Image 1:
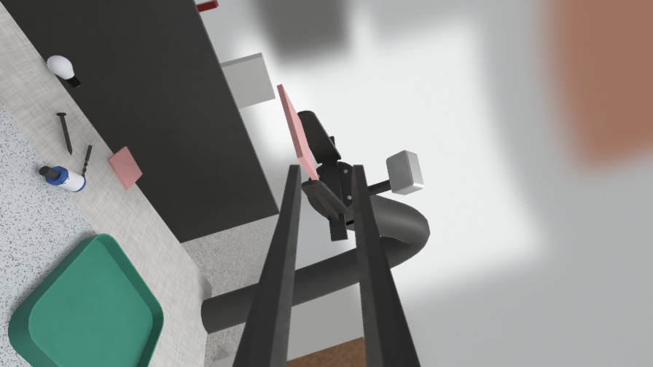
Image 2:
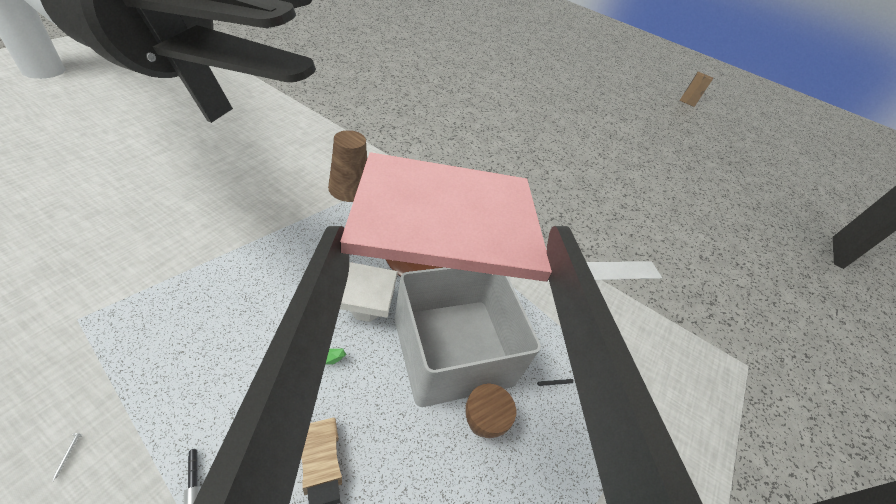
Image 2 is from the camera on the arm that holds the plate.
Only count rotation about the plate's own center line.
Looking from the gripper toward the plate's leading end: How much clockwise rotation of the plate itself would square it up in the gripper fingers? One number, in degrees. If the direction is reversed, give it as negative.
-10
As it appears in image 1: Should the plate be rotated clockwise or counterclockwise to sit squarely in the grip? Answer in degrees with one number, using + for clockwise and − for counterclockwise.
10
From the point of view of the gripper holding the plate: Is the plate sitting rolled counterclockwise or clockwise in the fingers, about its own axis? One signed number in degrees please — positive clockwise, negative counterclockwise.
10
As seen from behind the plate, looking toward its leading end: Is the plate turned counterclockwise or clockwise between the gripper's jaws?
clockwise
